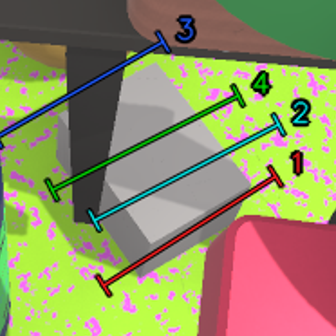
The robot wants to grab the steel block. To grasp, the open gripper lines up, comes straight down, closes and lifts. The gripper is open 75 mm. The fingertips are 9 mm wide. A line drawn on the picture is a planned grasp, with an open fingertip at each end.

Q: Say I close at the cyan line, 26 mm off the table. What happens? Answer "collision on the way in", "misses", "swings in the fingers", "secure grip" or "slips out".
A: secure grip
